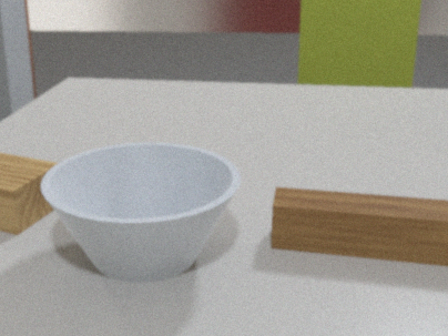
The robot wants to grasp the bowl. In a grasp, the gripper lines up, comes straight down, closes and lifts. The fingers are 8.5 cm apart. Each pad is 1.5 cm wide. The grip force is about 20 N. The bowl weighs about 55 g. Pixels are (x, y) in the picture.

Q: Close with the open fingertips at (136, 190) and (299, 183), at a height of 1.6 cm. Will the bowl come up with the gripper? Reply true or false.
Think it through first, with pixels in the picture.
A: Way in: a finger hits the bowl at (117, 147).
Answer: false
